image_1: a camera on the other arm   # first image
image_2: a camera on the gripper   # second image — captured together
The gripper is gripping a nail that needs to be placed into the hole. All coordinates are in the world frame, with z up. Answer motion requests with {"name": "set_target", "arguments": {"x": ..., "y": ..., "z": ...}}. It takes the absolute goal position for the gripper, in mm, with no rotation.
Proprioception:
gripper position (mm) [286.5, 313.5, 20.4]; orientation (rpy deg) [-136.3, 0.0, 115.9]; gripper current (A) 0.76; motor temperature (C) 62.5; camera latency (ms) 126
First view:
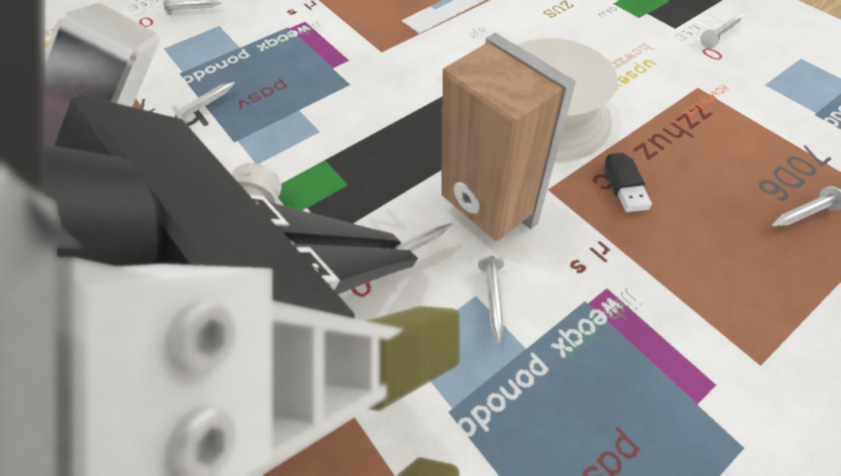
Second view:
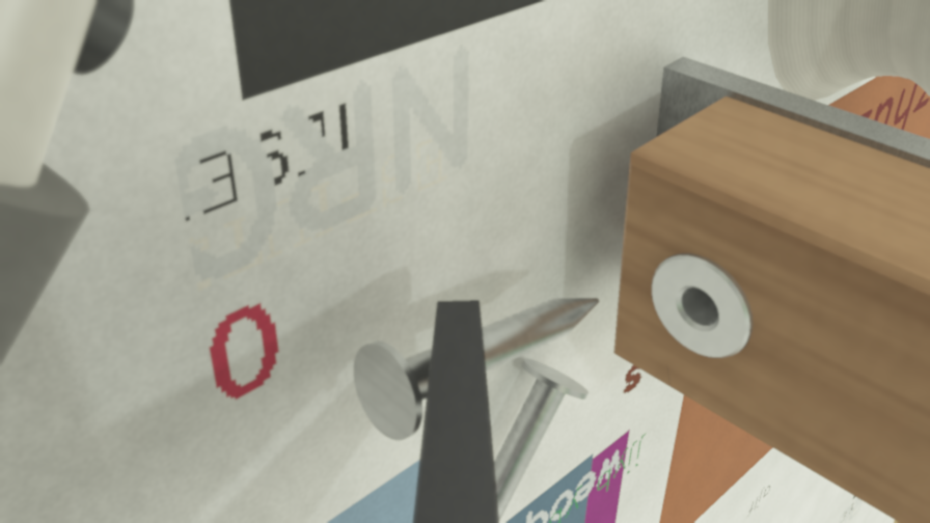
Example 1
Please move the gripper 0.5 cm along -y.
{"name": "set_target", "arguments": {"x": 286.5, "y": 308.5, "z": 20.4}}

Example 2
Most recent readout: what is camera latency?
126 ms
